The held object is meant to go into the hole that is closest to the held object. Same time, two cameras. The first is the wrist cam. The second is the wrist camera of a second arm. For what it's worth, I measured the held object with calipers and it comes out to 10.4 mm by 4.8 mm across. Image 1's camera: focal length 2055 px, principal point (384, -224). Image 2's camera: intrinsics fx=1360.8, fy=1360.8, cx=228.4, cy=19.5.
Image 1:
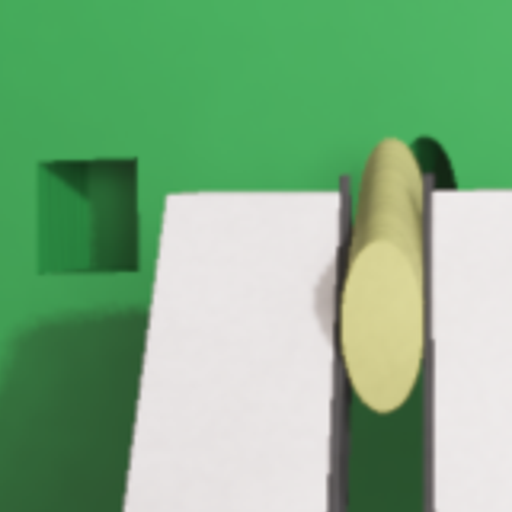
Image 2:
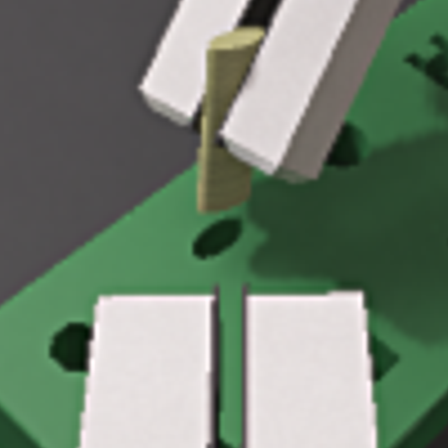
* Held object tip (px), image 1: (391, 209)
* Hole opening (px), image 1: (427, 205)
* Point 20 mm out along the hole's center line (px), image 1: (345, 213)
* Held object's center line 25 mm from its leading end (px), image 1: (383, 317)
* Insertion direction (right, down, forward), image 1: [0.30, 0.17, 0.94]
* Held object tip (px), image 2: (223, 200)
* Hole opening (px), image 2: (218, 237)
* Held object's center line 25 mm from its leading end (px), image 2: (235, 49)
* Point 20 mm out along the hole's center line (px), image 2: (230, 154)
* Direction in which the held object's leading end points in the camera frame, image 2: [-0.07, 0.91, 0.40]
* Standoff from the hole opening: 9 mm
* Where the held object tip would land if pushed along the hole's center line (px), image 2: (218, 237)
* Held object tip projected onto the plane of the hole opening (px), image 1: (427, 205)

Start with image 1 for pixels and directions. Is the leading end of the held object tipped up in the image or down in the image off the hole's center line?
Up

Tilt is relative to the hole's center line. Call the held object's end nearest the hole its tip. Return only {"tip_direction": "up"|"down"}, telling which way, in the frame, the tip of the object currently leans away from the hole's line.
{"tip_direction": "up"}

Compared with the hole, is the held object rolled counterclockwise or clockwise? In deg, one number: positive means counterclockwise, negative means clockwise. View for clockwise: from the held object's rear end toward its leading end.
-3

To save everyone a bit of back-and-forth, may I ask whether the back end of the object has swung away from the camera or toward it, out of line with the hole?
Toward

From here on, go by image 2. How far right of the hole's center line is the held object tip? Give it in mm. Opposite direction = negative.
0
